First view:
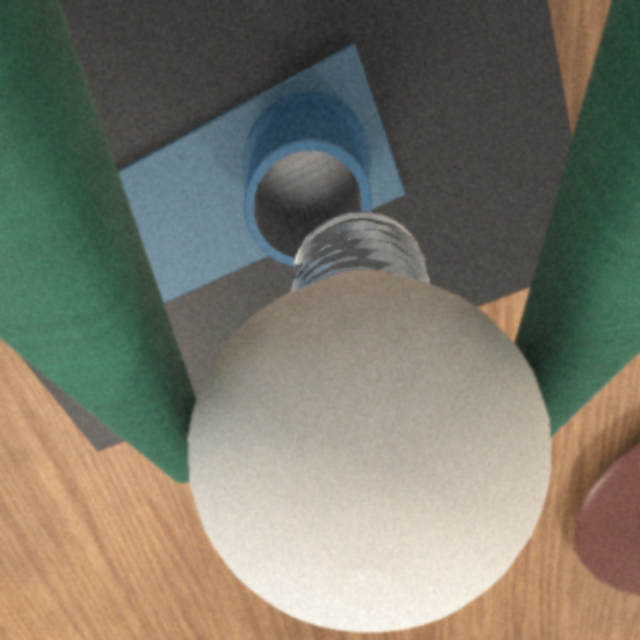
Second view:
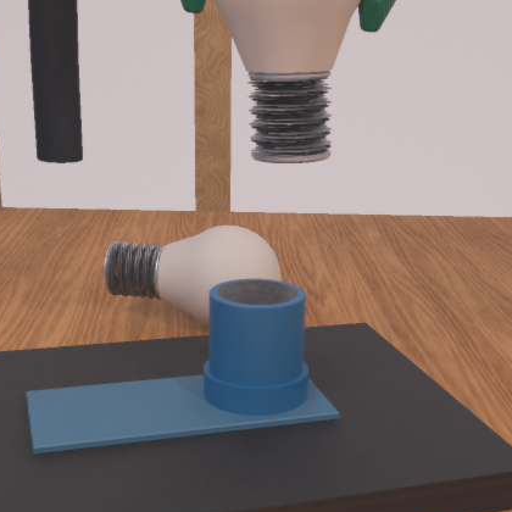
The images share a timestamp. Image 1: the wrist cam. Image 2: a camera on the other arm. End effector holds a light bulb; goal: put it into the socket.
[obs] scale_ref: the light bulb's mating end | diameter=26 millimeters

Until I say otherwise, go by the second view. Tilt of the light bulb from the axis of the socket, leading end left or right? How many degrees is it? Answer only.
3° right
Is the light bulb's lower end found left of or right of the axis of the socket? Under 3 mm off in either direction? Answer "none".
Right
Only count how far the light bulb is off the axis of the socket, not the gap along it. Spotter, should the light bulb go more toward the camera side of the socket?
Yes
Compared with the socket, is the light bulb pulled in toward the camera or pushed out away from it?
Pushed out
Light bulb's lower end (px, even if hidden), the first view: [358, 273]
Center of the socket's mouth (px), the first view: [307, 207]
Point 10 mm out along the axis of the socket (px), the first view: [307, 223]
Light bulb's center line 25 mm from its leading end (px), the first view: [359, 339]
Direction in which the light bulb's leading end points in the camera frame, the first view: [0.11, -0.66, 0.74]
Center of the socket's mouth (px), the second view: [257, 292]
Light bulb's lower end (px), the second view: [291, 157]
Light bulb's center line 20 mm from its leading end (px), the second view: [289, 90]
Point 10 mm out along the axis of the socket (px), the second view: [258, 262]
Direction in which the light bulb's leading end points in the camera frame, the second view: [0.01, 0.93, 0.37]
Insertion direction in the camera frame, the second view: [-0.04, 0.93, 0.38]
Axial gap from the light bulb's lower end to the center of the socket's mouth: 44 mm
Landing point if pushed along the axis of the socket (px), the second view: [287, 291]
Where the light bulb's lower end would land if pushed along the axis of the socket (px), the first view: [346, 193]
